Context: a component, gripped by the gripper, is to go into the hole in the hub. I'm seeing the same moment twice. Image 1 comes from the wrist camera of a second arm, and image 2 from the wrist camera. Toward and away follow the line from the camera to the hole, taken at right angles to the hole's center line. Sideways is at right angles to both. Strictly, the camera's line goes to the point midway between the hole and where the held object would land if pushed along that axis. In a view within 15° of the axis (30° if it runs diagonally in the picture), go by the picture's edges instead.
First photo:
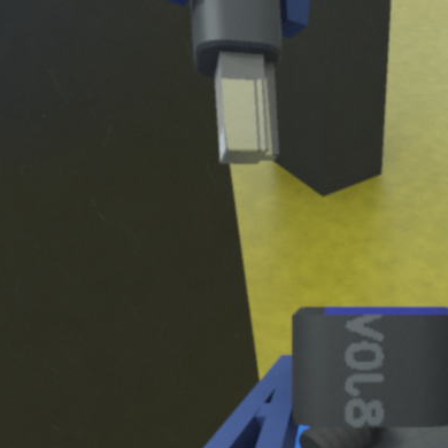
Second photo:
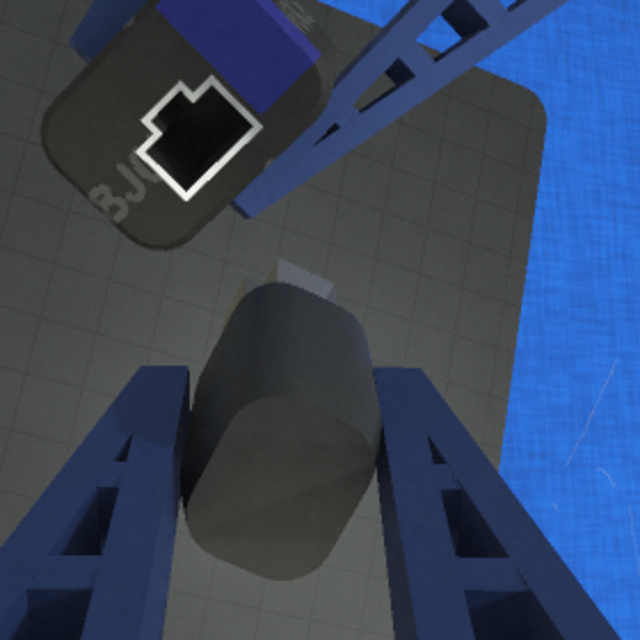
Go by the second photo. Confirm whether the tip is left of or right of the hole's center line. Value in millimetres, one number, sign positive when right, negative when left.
16.8

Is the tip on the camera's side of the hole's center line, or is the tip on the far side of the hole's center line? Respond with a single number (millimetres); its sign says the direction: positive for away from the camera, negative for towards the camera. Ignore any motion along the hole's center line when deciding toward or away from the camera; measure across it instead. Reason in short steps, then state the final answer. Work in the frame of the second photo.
The second photo: tip at (281, 316), hole at (198, 139)
The first photo: tip at (243, 157), hole at (352, 309)
Let g be the gap along the axis, d the offset away from the second photo's camera, and s the offset to the right in the second photo
s ≈ 16.8 mm
In the second photo it looks 10.2 mm out along the axis: 0.27 g + 0.94 d - 0.2 s = 10.2
In the first photo it looks 25.2 mm out along the axis: 1.0 g - 0.02 d + 0.01 s = 25.2
Solving: g = 25.2 mm, d = 7.2 mm
So: 7.2

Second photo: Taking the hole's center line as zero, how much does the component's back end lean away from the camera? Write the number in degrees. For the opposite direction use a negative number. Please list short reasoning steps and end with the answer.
Tip at (281, 316)
30 mm back along its center line: (280, 438)
If it were straight, that would be at (247, 447)
The difference has a component of 21.0 px towards the camera
At about 10.75 px/mm, that's 21.0 / 10.75 = 2.0 mm
Its back end leans asin(2.0 / 30) = 4° that way, so its tip points away from the camera
So: -4

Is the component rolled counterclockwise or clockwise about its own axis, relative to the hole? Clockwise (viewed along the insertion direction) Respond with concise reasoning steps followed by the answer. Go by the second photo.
Across its tip, its midline runs from (244, 298) to (318, 333)
Matched to the hole, that would run from (252, 288) to (310, 343)
So it's rolled about 19° counterclockwise
So: counterclockwise

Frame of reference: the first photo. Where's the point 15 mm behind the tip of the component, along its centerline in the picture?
(237, 64)

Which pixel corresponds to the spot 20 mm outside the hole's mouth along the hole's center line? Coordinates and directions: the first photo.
(352, 188)

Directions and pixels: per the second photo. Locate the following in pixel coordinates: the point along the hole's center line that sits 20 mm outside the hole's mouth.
(169, 181)

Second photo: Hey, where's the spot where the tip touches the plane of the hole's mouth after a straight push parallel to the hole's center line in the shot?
(300, 243)

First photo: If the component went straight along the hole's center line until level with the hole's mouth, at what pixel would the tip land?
(243, 309)

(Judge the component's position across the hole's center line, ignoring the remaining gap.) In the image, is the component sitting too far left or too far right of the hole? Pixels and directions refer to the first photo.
Left
